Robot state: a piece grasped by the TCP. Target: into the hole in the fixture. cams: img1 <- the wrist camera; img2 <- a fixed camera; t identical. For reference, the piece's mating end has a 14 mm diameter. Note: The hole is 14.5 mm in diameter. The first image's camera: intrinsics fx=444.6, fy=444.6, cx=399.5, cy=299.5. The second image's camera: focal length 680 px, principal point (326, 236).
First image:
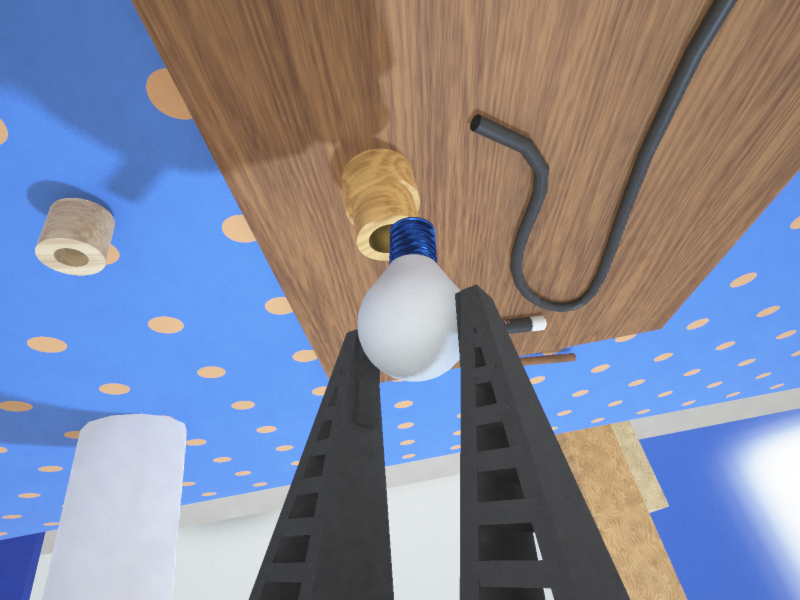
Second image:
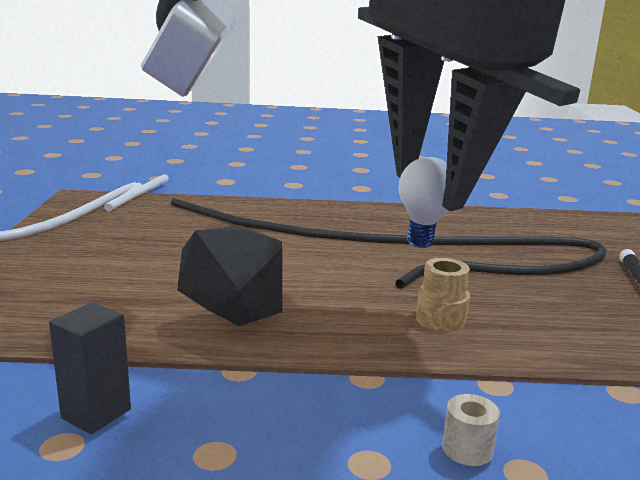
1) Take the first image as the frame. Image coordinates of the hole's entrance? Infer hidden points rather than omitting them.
(390, 239)
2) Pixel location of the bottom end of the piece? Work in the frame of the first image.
(412, 231)
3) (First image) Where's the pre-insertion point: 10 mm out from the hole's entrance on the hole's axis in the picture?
(394, 261)
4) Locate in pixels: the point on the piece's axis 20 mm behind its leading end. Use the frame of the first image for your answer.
(413, 287)
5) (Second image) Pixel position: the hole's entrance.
(447, 266)
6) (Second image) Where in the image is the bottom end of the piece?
(420, 241)
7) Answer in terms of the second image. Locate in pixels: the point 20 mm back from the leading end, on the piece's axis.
(425, 207)
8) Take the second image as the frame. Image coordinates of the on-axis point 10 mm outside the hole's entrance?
(449, 248)
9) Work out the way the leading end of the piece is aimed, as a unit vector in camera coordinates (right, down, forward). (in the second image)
[-0.07, 0.85, 0.52]
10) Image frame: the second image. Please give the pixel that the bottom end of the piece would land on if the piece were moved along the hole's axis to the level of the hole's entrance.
(418, 260)
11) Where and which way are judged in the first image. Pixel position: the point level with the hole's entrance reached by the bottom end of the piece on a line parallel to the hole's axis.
(406, 205)
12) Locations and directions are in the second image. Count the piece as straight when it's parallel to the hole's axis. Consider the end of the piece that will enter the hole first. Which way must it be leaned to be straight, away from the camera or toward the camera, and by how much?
Toward the camera, 9.6°
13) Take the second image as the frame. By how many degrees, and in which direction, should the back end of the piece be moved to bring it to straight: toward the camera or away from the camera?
9.6°, away from the camera
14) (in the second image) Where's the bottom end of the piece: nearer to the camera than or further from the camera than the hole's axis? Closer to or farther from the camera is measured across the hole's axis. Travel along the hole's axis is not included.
further
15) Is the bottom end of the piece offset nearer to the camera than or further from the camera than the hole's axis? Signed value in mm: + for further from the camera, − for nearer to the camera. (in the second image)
3.8
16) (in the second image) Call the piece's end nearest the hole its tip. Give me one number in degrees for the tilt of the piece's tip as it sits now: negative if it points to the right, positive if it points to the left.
+3.4°
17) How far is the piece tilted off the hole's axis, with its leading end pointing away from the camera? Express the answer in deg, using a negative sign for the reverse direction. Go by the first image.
-0.9
